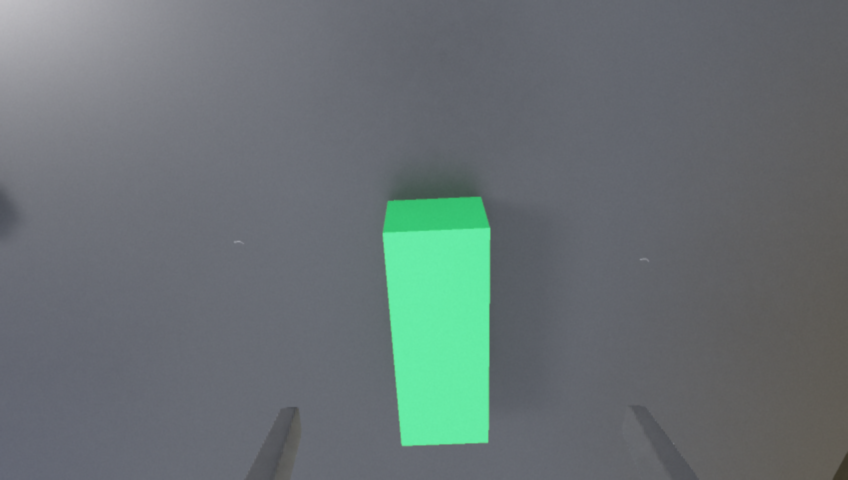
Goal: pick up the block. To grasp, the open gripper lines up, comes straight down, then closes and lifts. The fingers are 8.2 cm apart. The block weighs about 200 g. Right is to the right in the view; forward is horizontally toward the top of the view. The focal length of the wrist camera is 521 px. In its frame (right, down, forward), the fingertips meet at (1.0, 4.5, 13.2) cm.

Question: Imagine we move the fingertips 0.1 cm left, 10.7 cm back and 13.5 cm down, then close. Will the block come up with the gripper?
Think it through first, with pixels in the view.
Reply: Open fingertips: (367, 385) and (509, 384)
Their height above the table: 1.1 cm
Way in: clear.
The fingers overlap it by 2.8 cm from their tips.
Width at the pads: 4.6 cm
Once gripped, the pads press on it head-on.
Weight: about 200 g
Center of mass: (439, 326), 4.7 cm horizontally from the middle of where it's gripped
The pads can hold that.
Answer: Yes

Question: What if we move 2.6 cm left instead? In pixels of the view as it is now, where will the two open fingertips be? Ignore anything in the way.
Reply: (197, 419) and (522, 417)

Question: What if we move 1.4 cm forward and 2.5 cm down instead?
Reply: (313, 318) and (601, 317)
